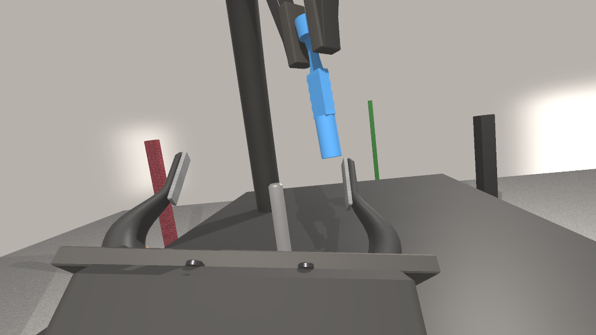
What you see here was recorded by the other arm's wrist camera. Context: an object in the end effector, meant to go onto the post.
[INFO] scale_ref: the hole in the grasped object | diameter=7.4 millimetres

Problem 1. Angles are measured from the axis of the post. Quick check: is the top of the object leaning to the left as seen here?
Yes.
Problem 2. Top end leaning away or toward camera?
away
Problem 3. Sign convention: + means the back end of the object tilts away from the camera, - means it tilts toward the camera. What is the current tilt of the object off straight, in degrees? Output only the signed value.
+4
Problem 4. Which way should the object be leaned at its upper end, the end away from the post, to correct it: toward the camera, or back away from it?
Toward the camera
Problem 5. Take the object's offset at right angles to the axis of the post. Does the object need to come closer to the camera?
Yes.
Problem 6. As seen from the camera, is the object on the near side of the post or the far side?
far
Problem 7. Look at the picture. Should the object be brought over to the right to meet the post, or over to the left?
left
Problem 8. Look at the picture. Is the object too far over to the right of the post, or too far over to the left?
right
